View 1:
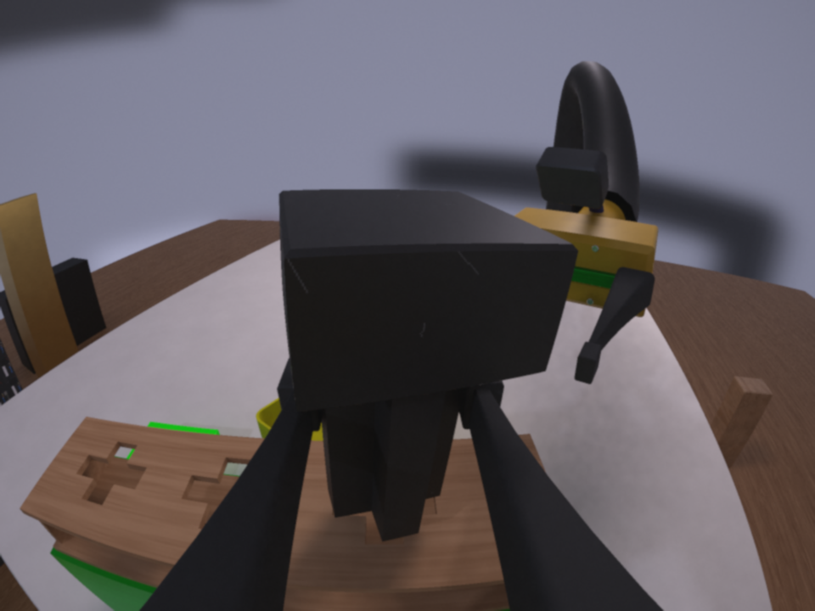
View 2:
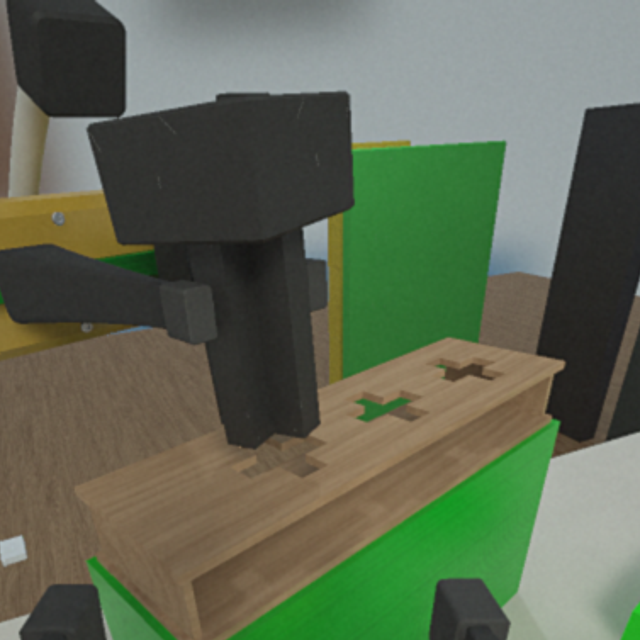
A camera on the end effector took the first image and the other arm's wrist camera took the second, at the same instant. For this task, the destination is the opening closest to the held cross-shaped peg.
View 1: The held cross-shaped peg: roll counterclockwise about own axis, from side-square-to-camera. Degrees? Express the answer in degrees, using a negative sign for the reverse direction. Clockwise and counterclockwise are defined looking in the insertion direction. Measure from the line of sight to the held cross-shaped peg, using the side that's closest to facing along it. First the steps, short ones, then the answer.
Across its tip, its midline runs from [331, 503] to [433, 483]
Square to the camera, that would run from [330, 489] to [437, 496]
So it's rolled about 19° counterclockwise
Answer: 19
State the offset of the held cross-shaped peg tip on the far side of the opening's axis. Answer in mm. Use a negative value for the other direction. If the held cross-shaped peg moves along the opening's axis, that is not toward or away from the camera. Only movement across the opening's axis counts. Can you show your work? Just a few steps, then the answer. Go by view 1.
View 1: tip at [383, 494], opening at [384, 501]
View 2: tip at [269, 424], opening at [280, 454]
Let g be the gap along the axis, d the offset away from view 1's camera, and s the offset to the right in view 1
s ≈ 0.0 mm
In view 1 it looks 2.7 mm out along the axis: 0.58 g + 0.81 d = 2.7
In view 2 it looks 11.8 mm out along the axis: 0.89 g - 0.35 d - 0.31 s = 11.8
Solving: g = 11.4 mm, d = -4.8 mm
Answer: -4.8
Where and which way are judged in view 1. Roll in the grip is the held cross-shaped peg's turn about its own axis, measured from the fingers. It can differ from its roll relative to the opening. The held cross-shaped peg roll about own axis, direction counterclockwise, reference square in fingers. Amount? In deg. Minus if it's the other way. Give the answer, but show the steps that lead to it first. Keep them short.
Across its tip, its midline runs from [331, 503] to [433, 483]
Square in the fingers, that would run from [330, 491] to [437, 494]
So it's rolled about 16° counterclockwise
Answer: 16
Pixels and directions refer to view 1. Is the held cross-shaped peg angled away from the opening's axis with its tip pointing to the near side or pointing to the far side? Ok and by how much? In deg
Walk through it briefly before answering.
Tip at [383, 494]
50 mm back along its center line: [391, 383]
If it were straight, that would be at [379, 381]
The difference has a component of 2.2 px to the near side
At about 2.22 px/mm, that's 2.2 / 2.22 = 1.0 mm
Its tail end leans asin(1.0 / 50) = 1° that way, so its tip points to the far side
Answer: 1° to the far side
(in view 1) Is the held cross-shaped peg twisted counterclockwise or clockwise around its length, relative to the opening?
counterclockwise
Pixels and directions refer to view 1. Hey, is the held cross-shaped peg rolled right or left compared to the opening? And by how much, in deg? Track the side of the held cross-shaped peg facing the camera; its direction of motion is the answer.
16° right
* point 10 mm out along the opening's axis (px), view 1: [383, 485]
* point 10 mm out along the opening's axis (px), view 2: [278, 430]
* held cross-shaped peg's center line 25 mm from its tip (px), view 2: [260, 359]
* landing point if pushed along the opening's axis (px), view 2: [271, 450]
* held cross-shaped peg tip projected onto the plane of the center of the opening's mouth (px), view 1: [384, 511]
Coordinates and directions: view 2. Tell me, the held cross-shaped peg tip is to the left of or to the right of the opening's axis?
left
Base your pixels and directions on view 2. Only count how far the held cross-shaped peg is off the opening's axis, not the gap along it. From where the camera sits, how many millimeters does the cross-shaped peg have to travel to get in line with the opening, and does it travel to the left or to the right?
3.2 mm, to the right
